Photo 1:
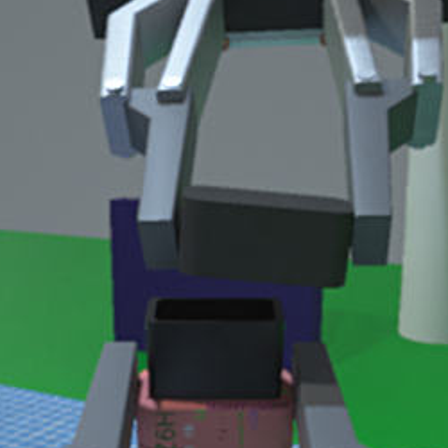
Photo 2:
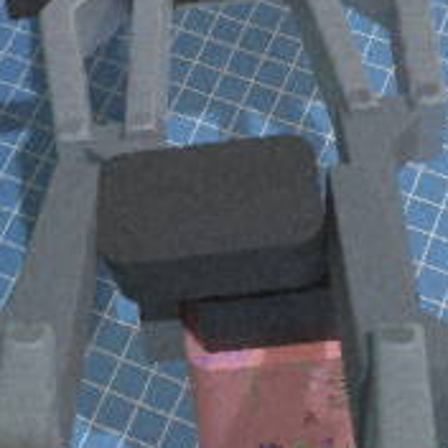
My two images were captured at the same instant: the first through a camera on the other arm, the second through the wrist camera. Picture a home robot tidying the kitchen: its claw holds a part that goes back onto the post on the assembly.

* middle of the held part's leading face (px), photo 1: (260, 271)
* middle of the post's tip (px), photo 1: (215, 309)
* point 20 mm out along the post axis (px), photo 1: (215, 226)
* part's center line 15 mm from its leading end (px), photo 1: (267, 205)
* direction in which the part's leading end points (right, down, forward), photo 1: [-0.09, 0.93, 0.35]
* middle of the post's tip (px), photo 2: (277, 259)
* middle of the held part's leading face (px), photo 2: (219, 241)
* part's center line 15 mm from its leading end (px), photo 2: (208, 201)
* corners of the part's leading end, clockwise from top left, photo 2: (114, 202), (317, 178), (330, 283), (117, 307)
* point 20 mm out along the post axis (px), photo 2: (277, 198)
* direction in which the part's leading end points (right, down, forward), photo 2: [0.12, 0.48, 0.87]
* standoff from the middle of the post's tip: 9 mm
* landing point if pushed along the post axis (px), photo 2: (221, 268)
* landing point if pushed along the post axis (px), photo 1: (259, 308)
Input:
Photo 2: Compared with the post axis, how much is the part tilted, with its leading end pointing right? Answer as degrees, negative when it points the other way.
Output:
4
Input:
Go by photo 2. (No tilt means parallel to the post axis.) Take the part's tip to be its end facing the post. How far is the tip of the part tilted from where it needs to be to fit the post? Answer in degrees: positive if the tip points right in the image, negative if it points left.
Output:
+4°
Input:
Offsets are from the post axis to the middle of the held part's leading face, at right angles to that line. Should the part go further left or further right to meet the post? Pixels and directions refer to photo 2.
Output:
right
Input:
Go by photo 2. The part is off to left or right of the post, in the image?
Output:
Left
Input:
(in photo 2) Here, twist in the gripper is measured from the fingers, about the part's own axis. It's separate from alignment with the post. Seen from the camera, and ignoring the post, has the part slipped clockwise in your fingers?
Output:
No
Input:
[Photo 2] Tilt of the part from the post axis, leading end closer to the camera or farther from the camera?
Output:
farther
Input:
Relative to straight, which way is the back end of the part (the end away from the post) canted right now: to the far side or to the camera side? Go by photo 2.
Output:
Camera side
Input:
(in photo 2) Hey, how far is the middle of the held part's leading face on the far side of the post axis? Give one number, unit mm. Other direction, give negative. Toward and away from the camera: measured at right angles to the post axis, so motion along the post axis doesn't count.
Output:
-1
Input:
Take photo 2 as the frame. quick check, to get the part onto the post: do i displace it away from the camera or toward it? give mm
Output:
away from the camera, 1 mm
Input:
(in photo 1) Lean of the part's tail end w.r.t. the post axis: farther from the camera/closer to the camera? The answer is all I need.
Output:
farther
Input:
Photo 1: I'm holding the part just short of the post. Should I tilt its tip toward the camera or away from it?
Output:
Away from the camera.
